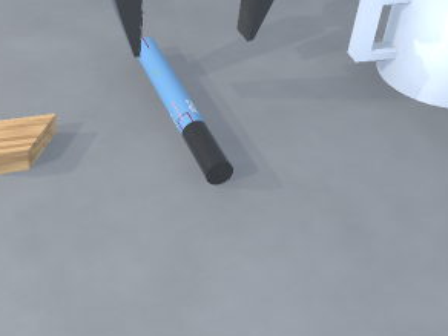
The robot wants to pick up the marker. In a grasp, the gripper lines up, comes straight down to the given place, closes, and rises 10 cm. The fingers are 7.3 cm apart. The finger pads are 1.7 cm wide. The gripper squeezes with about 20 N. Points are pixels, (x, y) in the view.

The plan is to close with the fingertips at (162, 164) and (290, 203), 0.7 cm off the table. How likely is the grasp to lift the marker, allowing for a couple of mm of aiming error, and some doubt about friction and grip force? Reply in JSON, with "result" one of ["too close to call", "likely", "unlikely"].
{"result": "unlikely"}
